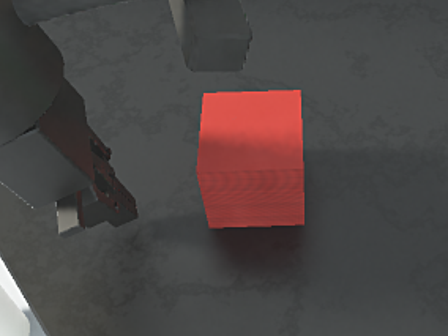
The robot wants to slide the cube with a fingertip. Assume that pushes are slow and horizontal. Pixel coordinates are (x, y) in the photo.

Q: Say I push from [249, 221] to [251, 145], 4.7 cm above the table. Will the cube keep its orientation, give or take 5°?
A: Yes
